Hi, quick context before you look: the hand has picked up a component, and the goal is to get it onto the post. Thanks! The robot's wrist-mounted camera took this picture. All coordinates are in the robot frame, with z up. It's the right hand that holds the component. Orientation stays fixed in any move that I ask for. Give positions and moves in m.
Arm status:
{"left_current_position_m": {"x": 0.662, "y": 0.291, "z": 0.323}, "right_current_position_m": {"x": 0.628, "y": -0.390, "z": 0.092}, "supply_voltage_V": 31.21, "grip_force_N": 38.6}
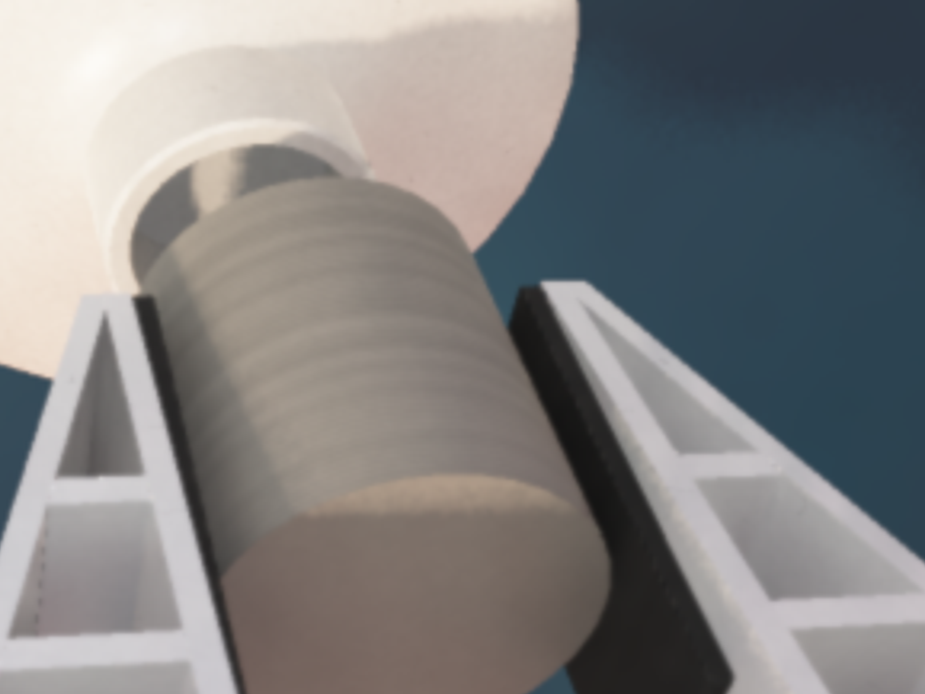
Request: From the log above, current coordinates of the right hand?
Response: {"x": 0.628, "y": -0.390, "z": 0.092}
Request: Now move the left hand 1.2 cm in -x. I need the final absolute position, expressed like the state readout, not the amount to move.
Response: {"x": 0.650, "y": 0.291, "z": 0.323}
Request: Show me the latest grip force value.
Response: 38.6 N
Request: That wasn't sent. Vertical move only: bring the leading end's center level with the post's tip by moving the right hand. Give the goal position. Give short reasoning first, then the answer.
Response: Now at {"x": 0.628, "y": -0.390, "z": 0.092}
Move by {"x": 0.000, "y": 0.000, "z": -0.009}
x: 0.628 + 0.000 = 0.628
y: -0.390 + 0.000 = -0.390
z: 0.092 - 0.009 = 0.083
Answer: {"x": 0.628, "y": -0.390, "z": 0.083}
